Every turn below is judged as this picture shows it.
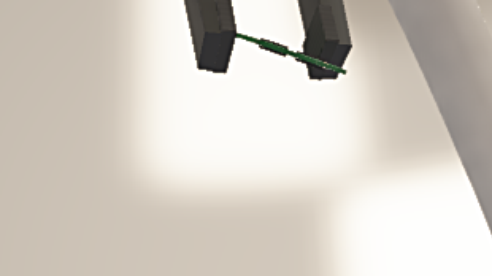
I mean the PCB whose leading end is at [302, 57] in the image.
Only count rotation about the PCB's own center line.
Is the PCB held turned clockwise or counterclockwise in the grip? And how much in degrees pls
13° clockwise

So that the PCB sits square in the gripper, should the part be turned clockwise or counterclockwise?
Counterclockwise
